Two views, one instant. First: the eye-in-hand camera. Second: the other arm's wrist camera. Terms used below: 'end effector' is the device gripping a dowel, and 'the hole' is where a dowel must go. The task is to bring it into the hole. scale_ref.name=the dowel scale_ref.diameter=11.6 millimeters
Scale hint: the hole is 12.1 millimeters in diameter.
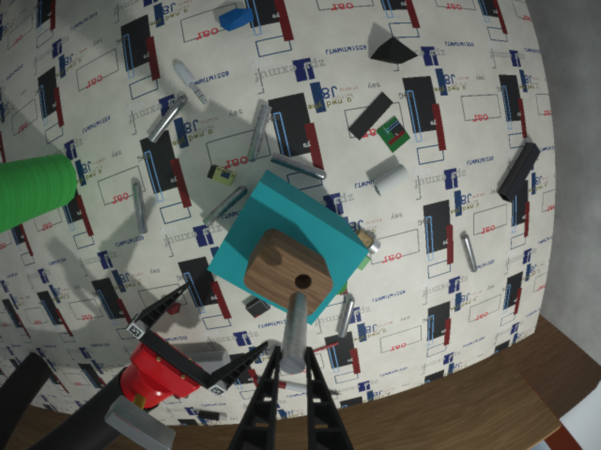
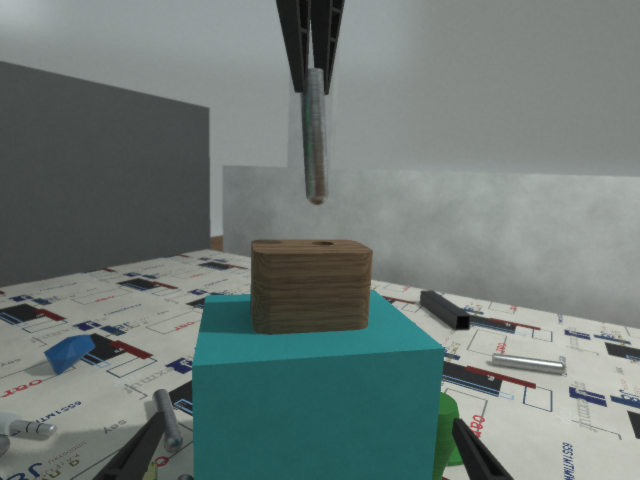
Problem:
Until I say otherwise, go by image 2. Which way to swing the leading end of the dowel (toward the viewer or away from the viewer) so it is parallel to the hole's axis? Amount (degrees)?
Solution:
toward, 3°

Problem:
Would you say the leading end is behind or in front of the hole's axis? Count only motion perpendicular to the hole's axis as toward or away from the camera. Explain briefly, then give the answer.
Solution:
Image 2: leading end at (318, 205), hole at (322, 243)
Image 1: leading end at (298, 296), hole at (303, 281)
Let g be the gap along the axis, d the offset away from image 2's camera, and s the offset to the right in image 2
s ≈ -3.1 mm
In image 2 it looks 19.3 mm out along the axis: 0.98 g + 0.17 d = 19.3
In image 1 it looks -4.4 mm across the axis (right is positive): 0.81 d + 0.58 s = -4.4
Solving: g = 20.3 mm, d = -3.2 mm
Answer: in front
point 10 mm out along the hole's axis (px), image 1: (304, 288)
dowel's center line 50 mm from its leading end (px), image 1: (294, 346)
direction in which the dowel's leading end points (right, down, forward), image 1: [0.03, -0.25, 0.97]
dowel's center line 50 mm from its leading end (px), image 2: (312, 101)
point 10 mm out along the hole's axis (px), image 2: (323, 224)
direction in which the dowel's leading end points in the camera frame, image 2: [0.05, 0.98, 0.21]
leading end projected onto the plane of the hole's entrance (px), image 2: (316, 244)
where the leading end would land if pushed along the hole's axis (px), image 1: (296, 281)
